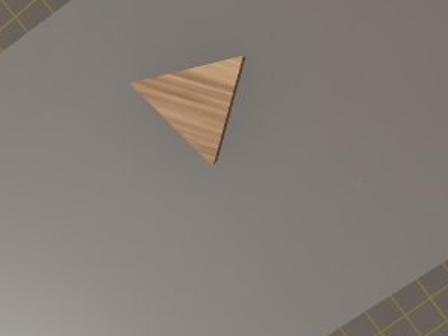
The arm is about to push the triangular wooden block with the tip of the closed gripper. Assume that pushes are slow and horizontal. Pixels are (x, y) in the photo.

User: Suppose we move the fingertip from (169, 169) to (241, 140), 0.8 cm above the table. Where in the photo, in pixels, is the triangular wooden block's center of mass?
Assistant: (198, 101)

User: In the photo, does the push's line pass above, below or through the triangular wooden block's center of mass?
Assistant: Below it

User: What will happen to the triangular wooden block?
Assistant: It slides, and turns counterclockwise by about 45° (seen from above).
